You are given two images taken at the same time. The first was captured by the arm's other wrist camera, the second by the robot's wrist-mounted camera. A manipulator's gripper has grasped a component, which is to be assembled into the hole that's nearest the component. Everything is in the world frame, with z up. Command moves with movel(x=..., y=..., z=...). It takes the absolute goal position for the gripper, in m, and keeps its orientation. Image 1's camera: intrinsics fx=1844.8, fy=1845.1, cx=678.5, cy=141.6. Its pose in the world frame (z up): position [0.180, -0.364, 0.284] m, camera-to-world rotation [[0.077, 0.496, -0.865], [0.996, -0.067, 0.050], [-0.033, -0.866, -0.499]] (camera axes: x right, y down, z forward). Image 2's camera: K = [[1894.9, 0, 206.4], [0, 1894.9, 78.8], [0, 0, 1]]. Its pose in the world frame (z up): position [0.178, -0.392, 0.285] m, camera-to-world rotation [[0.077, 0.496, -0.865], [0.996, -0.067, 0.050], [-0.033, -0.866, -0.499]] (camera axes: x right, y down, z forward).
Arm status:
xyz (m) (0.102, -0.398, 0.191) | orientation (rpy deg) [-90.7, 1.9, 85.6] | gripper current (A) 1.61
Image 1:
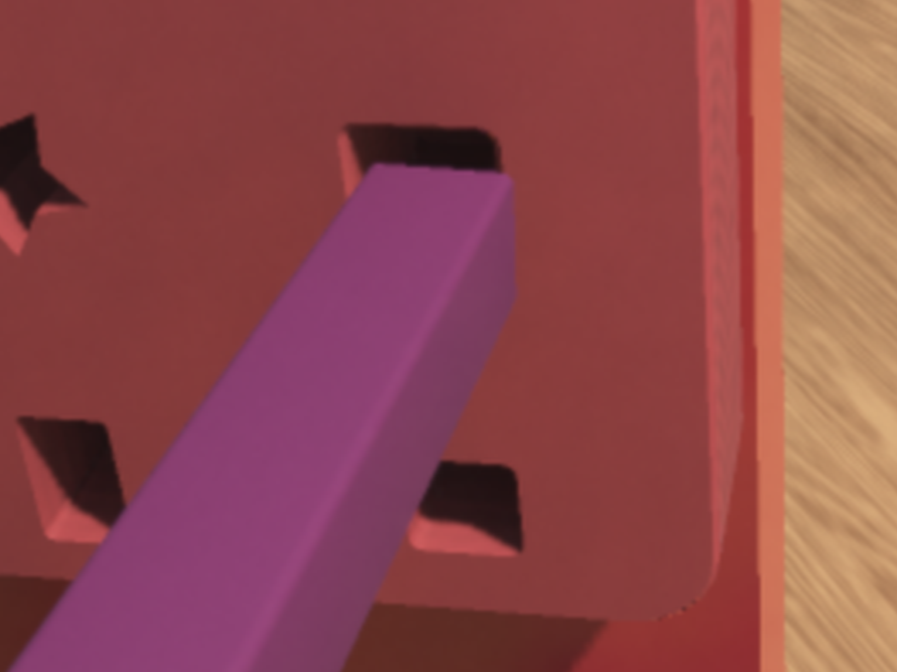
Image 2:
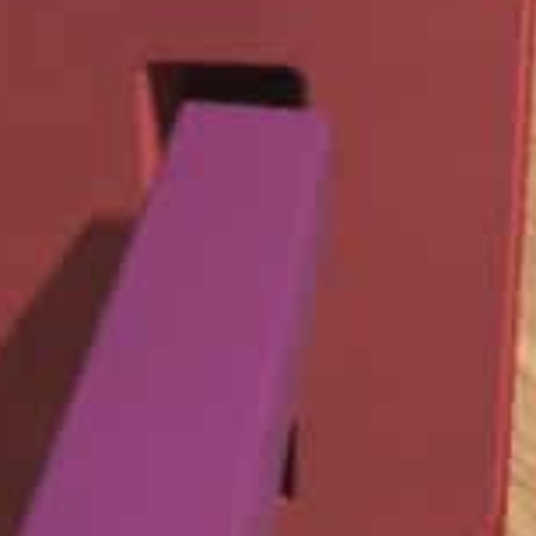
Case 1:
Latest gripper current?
1.61 A
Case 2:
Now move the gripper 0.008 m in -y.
movel(x=0.102, y=-0.406, z=0.191)
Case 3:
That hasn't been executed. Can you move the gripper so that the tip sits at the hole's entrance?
movel(x=0.094, y=-0.400, z=0.191)
